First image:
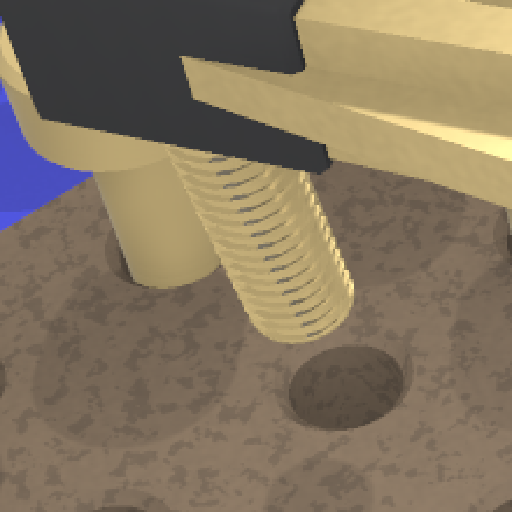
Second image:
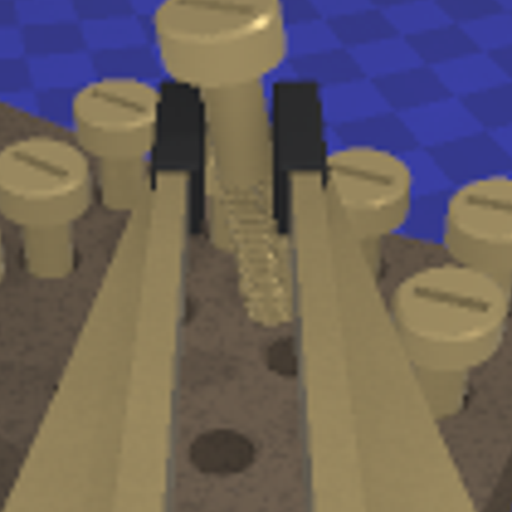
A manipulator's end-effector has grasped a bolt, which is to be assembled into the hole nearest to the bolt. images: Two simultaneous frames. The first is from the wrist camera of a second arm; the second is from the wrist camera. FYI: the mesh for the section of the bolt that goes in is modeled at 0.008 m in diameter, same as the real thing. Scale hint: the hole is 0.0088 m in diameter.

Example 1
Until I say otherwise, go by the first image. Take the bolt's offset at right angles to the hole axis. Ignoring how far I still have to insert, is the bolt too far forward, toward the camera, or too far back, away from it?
It's too far forward.
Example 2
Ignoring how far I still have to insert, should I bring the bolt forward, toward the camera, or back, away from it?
I should bring it back.
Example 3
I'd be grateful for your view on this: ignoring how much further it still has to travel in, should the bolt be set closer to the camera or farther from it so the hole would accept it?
farther
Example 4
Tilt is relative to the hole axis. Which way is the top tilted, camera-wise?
Toward the camera.
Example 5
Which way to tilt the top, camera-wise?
Away from the camera.
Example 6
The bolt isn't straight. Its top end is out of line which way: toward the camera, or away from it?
toward
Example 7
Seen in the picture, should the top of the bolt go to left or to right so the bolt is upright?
right
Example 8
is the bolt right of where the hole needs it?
no
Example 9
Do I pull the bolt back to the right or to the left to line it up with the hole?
right
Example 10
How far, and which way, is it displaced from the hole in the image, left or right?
1.3 mm left
